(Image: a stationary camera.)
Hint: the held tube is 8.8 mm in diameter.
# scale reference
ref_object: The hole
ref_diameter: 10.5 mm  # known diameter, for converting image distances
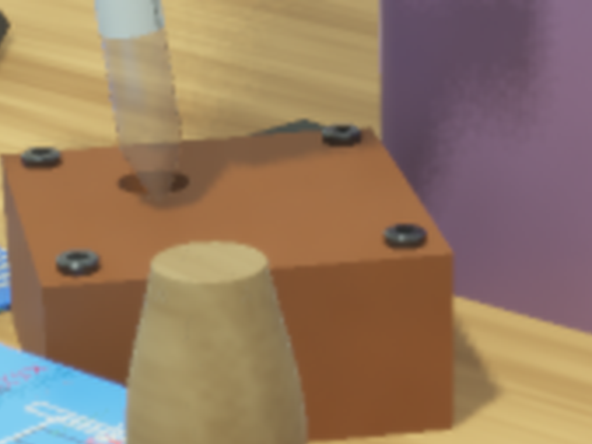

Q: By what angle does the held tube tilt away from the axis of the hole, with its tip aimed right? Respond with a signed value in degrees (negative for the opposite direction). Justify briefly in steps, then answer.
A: Tip at [160, 199]
20 mm back along its center line: [136, 57]
If it were straight, that would be at [153, 57]
The difference has a component of 17.0 px left
At about 7.41 px/mm, that's 17.0 / 7.41 = 2.3 mm
Its rear end leans asin(2.3 / 20) = 7° that way, so its tip points right
Answer: 7
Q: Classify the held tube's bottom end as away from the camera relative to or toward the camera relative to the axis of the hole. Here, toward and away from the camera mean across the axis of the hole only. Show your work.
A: Tip at [160, 199], hole at [153, 182]
Gap along the axis ≈ 1.4 mm
Pushed straight in, it lands at [160, 209]
Its miss has a component of 27.1 px toward the camera
Scale that way ≈ 2.39 px/mm
Offset = 27.1 / 2.39 = 11.3 mm
Answer: toward
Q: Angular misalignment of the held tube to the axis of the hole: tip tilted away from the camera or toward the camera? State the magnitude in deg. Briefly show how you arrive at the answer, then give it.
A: If it were straight, the held tube would be seen about 71° from end-on
It's seen about 72° from end-on
Its rear end leans 72 - 71 = 1° away from the camera, so its tip points toward the camera
Answer: toward, 1 deg
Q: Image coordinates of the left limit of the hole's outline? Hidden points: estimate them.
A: [116, 183]
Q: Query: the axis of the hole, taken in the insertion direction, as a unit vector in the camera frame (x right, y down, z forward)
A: [0.01, 0.85, 0.52]
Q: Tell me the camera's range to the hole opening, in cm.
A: 43.9 cm
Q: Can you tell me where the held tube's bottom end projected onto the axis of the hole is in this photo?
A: [153, 172]
